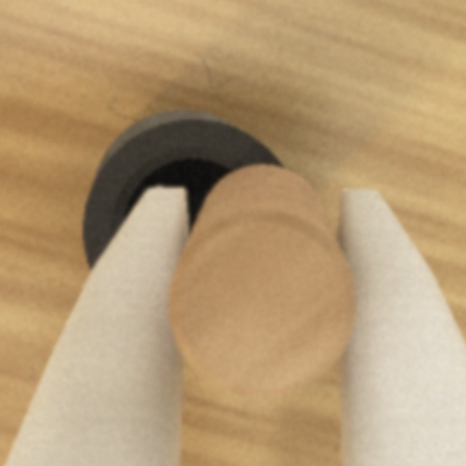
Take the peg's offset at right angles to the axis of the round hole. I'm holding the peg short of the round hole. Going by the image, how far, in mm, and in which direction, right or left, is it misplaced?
9.0 mm, right

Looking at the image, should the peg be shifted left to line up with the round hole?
Yes

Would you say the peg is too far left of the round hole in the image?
No

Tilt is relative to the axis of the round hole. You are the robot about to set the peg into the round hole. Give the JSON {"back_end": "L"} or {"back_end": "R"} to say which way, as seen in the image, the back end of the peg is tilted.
{"back_end": "L"}
